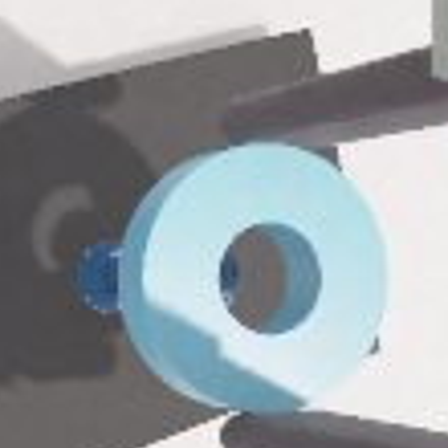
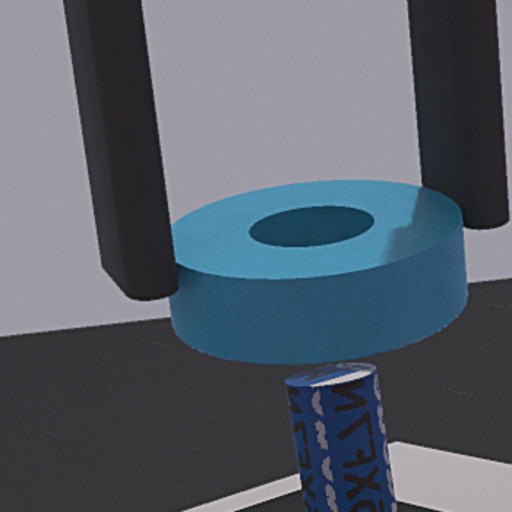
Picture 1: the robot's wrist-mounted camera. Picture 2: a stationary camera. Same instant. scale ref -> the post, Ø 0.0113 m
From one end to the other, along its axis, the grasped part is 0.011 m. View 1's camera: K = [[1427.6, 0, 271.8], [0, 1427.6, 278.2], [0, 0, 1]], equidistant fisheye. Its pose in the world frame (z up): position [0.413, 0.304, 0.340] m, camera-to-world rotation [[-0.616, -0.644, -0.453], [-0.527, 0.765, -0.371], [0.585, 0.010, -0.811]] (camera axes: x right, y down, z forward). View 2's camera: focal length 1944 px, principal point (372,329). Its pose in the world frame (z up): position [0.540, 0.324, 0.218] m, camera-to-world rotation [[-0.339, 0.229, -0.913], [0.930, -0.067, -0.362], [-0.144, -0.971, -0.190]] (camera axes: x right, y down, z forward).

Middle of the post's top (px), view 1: (206,278)
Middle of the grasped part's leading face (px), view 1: (239,278)
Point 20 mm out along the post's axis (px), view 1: (289,279)
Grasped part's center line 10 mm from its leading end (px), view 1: (269,278)
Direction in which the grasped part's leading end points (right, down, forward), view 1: [-0.42, 0.00, 0.91]
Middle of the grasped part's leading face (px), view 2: (320,307)
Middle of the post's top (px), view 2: (330,374)
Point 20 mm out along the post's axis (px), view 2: (305,213)
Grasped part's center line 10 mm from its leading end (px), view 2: (312,230)
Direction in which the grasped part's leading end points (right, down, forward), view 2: [0.09, 0.93, 0.37]
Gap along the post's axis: 8 mm
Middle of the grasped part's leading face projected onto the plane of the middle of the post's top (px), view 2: (330,374)
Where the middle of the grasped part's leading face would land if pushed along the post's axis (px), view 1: (206,278)

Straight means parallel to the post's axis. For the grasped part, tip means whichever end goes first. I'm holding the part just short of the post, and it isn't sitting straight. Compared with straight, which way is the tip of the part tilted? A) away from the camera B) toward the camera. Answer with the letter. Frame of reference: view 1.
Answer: A

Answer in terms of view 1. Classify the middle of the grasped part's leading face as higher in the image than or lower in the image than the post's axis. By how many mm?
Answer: 0 mm

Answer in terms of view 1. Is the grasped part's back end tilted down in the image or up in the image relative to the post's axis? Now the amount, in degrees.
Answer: 0°
